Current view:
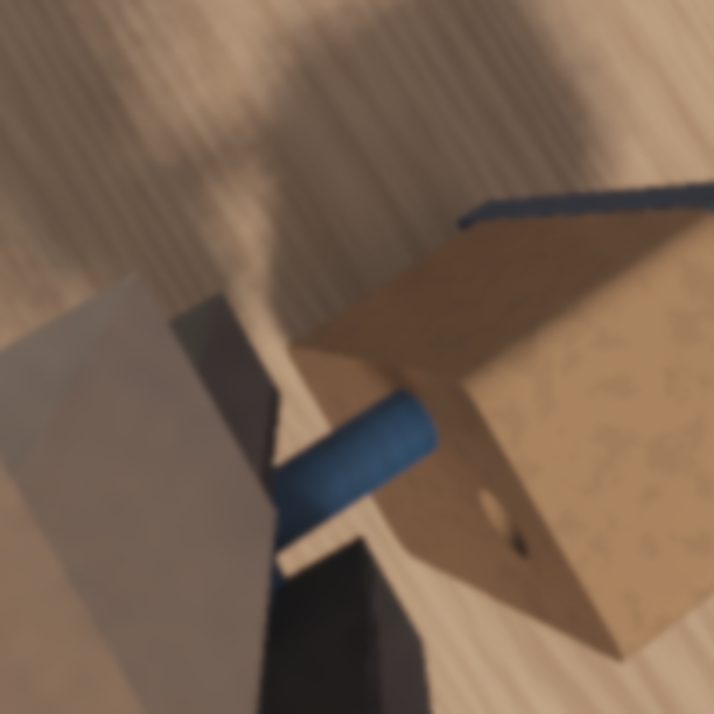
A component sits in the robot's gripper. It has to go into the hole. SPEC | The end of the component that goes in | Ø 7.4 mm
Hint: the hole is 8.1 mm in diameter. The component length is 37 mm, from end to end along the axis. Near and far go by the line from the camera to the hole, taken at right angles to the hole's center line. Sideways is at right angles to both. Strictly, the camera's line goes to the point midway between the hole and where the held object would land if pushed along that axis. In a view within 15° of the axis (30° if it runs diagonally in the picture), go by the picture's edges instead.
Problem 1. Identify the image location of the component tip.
[413, 420]
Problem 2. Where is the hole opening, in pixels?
[504, 524]
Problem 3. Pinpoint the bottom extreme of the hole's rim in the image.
[527, 559]
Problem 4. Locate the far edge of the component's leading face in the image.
[401, 430]
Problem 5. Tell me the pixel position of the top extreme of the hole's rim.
[481, 490]
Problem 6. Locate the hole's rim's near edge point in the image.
[512, 520]
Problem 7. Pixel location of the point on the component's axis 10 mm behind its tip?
[339, 469]
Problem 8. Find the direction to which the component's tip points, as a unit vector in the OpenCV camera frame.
[0.79, -0.37, 0.49]
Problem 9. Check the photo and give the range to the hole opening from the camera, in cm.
20.3 cm
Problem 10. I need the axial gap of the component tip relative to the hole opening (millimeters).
2.1 mm
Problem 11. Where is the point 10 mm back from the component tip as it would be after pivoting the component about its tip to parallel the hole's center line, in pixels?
[334, 474]
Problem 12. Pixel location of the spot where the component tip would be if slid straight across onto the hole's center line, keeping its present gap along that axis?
[487, 536]
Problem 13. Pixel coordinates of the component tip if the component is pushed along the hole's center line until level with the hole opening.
[430, 409]
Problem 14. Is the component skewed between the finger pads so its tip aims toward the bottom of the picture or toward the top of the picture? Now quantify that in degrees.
Down, 4°
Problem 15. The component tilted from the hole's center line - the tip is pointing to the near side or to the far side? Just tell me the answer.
Far side
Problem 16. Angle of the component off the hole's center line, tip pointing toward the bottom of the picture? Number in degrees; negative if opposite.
0
